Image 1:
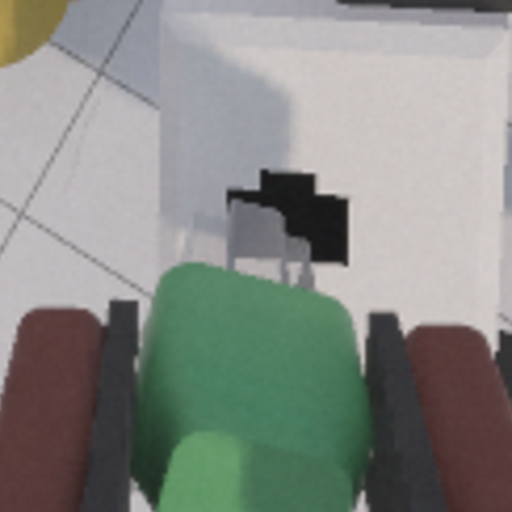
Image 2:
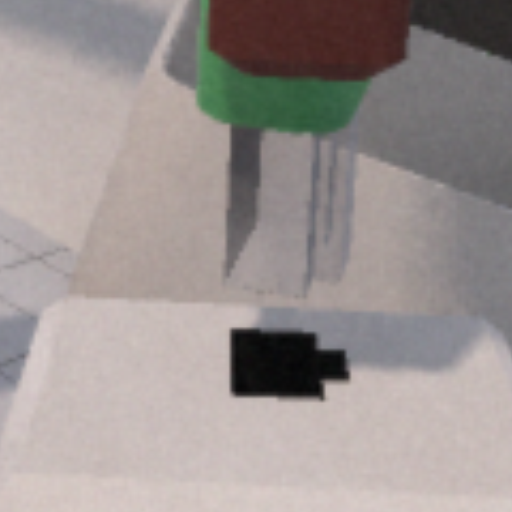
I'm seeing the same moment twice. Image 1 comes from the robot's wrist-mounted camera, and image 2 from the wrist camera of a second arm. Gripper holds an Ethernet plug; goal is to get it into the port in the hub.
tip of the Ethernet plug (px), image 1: (241,255)
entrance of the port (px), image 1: (287,226)
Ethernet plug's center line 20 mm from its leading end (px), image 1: (248,371)
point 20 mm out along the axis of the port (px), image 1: (275,329)
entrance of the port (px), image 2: (275,362)
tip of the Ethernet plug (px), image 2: (279,261)
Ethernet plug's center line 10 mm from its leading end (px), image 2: (285,149)
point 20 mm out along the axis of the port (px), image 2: (288,123)
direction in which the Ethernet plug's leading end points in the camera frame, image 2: [-0.04, 0.97, 0.24]
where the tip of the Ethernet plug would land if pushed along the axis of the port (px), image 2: (275,341)
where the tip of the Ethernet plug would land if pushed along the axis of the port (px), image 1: (247,223)
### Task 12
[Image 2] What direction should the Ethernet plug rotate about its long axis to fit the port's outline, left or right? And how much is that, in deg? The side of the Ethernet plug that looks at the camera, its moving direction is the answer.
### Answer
right, 14°
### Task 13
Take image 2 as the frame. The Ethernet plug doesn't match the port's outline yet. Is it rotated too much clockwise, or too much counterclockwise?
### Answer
It's rotated too much clockwise.
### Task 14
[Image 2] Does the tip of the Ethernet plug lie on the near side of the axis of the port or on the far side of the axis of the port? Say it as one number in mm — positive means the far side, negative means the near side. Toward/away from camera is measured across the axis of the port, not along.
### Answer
4
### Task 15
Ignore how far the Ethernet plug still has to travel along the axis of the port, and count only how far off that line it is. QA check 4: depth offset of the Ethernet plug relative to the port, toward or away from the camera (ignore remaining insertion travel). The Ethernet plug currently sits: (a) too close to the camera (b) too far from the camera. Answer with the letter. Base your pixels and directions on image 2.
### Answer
b
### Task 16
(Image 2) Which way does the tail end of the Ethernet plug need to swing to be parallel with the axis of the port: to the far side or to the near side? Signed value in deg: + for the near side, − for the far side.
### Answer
-6
